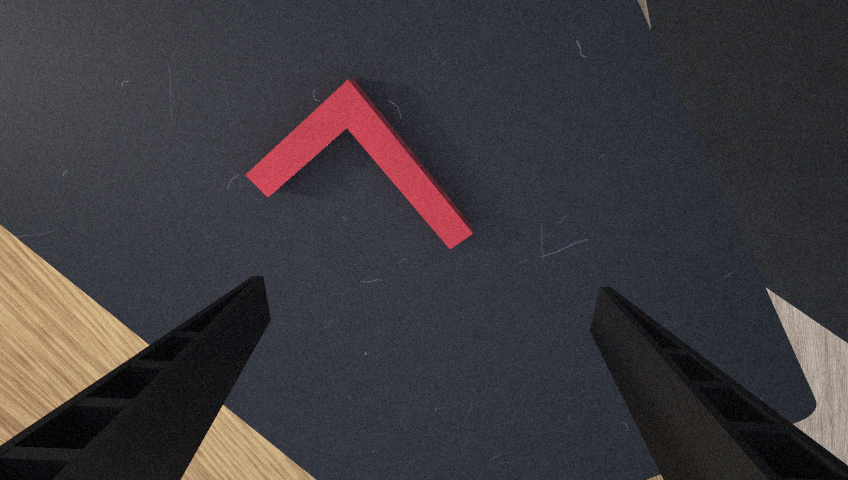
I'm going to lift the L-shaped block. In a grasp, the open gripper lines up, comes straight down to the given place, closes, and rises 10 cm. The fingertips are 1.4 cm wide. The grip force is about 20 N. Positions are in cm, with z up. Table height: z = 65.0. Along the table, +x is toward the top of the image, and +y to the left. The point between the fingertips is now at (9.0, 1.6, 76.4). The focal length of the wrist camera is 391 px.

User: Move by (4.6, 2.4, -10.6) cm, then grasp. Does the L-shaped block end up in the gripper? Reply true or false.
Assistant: false
